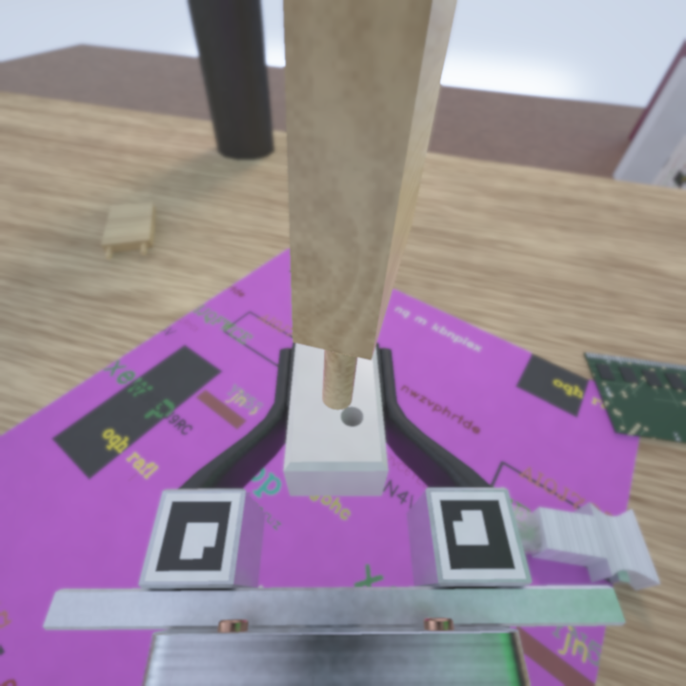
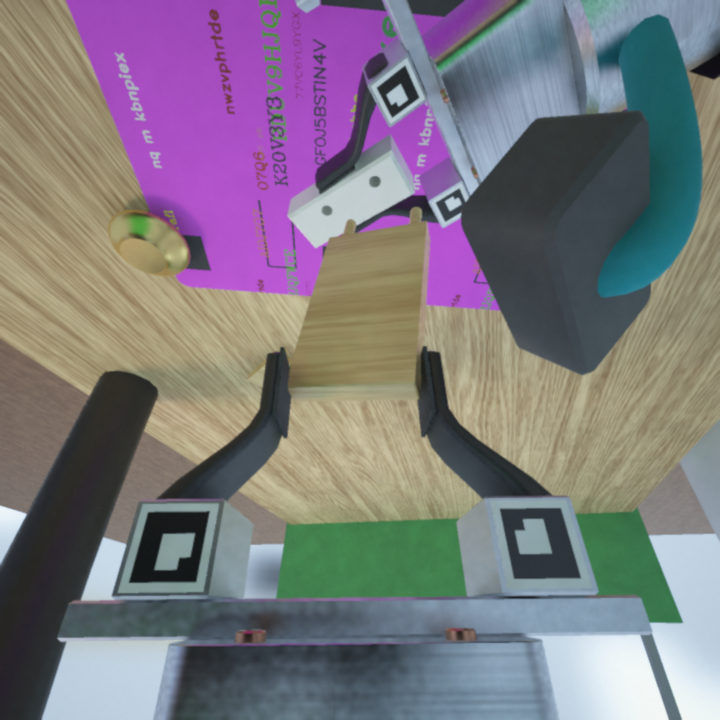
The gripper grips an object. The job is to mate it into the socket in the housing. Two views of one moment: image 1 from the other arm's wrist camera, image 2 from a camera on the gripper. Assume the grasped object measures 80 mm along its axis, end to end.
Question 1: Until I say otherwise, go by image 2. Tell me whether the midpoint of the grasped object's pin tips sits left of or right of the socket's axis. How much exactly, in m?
0.0139 m right

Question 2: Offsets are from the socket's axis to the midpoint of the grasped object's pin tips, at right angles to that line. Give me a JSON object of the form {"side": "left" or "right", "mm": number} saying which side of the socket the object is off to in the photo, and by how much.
{"side": "right", "mm": 13.9}

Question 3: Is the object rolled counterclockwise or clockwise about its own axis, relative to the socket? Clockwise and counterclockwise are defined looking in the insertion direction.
clockwise

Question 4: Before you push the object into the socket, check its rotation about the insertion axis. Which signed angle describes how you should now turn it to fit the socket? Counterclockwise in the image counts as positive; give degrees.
+16°

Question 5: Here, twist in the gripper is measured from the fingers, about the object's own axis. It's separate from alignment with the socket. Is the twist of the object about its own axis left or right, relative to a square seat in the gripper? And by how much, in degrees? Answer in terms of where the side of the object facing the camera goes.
17° left

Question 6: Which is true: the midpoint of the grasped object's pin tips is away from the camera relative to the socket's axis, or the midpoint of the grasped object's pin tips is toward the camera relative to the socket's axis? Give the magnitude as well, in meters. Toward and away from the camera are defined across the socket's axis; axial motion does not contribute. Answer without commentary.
0.0088 m toward

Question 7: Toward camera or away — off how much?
8.8 mm toward the camera.

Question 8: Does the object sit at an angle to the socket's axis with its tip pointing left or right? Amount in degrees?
7° right

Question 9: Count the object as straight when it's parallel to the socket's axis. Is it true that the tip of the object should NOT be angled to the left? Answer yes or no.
no

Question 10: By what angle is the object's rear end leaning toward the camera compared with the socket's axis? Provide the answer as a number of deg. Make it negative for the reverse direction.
-1

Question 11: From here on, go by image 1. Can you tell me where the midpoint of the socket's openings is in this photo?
(350,371)

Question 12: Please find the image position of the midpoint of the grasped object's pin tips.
(358,342)

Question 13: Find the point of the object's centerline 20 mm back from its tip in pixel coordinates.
(373,223)

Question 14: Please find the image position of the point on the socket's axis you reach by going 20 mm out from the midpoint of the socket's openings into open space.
(353,313)

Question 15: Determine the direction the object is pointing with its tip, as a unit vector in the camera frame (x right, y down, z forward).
[-0.06, 0.75, 0.66]

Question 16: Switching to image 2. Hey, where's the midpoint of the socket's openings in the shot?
(350,196)

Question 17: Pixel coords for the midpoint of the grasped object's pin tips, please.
(382,217)

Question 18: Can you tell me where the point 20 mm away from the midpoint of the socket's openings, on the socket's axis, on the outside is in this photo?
(348,223)

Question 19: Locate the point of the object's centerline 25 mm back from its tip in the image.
(375,259)

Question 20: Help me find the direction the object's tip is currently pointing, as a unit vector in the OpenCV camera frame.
[0.15, -0.81, 0.56]

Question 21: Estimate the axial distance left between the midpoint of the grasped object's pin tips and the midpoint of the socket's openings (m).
0.0290

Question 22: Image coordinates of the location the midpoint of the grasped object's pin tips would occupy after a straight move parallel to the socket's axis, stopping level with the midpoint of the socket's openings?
(381,177)

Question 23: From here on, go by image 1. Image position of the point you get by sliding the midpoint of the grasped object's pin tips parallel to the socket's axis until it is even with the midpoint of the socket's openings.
(352,429)
